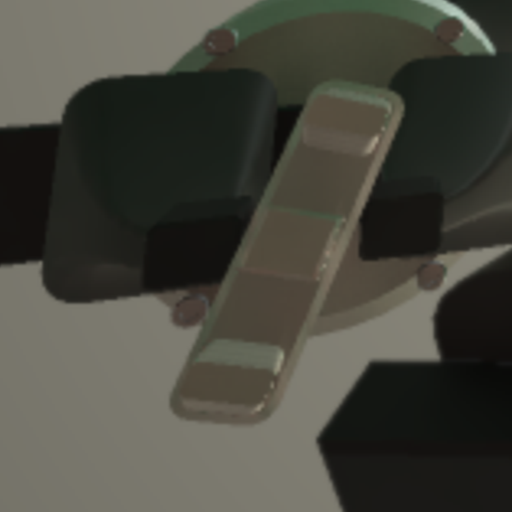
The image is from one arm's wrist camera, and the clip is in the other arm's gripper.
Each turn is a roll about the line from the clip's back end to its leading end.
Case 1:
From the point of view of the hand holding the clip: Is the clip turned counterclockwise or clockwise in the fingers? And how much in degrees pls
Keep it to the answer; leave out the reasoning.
18° counterclockwise

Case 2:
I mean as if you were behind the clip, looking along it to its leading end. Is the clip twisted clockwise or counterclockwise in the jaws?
counterclockwise
